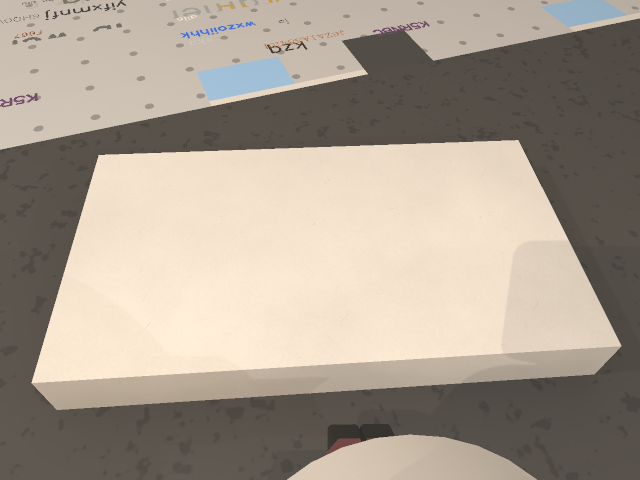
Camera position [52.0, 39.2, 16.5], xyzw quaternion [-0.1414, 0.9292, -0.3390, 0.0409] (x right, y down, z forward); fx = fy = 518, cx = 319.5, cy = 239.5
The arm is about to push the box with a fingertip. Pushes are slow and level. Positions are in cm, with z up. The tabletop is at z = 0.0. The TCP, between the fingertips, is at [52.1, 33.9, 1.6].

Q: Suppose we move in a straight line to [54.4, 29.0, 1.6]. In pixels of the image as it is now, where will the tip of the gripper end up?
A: [329, 285]

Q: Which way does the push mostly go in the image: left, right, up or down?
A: up

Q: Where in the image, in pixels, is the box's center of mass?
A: [323, 254]

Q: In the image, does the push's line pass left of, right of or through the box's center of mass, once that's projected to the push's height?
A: Through it

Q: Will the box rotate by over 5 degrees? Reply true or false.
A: false

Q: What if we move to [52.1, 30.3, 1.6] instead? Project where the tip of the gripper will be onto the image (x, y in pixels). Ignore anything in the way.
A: [386, 335]
